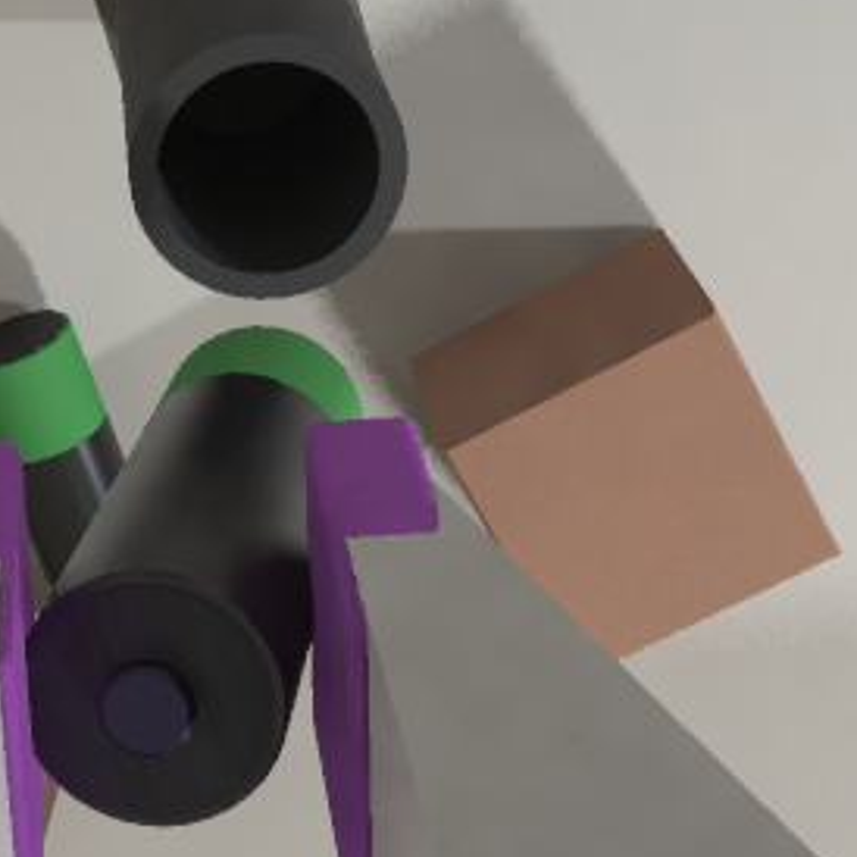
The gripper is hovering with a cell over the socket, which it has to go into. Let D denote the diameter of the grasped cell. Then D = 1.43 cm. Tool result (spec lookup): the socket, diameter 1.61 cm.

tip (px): (263, 421)
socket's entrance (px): (268, 169)
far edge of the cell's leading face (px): (280, 516)
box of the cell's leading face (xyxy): [164, 325, 363, 516]
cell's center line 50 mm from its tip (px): (149, 703)
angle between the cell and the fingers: 13.5°
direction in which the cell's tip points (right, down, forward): [0.21, -0.28, 0.94]
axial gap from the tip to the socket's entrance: 9.4 mm
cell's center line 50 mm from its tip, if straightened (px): (338, 823)
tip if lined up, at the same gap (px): (279, 213)
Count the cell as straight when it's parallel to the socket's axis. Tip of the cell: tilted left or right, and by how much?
Right by 9.3°
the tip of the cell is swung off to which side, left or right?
right
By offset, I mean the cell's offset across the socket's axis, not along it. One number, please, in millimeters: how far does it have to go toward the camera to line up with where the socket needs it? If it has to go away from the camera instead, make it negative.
+15.1 mm
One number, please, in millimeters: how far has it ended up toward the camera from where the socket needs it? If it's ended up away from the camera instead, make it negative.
-15.1 mm
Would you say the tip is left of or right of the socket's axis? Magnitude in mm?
left, 4.1 mm
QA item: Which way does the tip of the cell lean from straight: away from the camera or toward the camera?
The tip leans 9.9° away from the camera.
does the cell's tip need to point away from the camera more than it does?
no
